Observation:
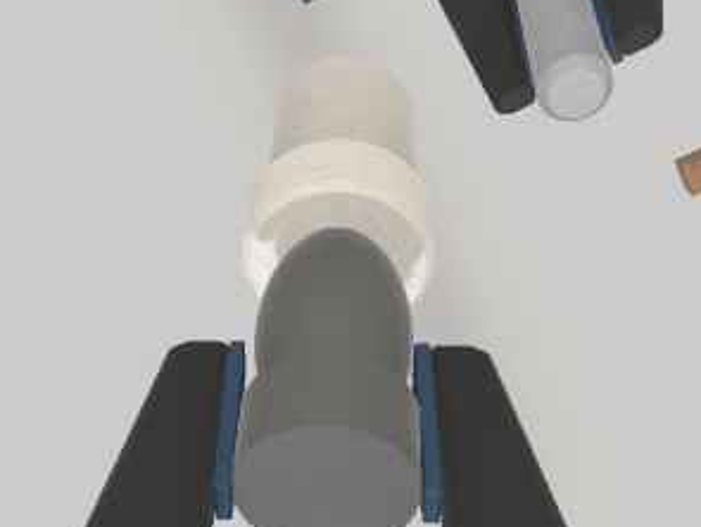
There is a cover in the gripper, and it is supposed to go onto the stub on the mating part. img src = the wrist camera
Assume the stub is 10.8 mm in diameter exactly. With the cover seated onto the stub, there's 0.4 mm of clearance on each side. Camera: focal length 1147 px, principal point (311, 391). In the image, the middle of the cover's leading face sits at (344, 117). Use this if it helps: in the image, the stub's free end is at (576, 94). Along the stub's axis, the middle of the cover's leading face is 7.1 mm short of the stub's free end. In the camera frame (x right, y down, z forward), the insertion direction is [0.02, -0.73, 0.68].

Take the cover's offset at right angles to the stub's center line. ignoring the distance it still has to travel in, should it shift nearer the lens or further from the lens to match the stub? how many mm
further from the lens, 7 mm
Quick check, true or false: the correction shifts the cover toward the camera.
False
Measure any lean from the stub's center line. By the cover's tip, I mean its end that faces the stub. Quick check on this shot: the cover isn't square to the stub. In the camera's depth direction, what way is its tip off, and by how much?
Away from the camera, 3.2°
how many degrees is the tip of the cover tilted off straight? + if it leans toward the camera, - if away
-3.2°
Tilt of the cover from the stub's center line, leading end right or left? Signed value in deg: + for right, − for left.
1.0
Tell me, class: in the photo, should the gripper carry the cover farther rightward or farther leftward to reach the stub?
It should carry it farther rightward.
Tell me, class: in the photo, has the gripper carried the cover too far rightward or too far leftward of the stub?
It has carried it too far leftward.
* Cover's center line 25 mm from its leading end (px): (339, 225)
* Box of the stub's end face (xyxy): [547, 68, 605, 118]
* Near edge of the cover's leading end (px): (332, 55)
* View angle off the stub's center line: 34.2°
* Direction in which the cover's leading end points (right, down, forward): [0.05, -0.69, 0.72]
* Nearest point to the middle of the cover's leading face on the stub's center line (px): (583, 122)
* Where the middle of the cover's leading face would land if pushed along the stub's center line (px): (344, 89)
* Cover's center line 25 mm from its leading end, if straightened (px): (345, 234)
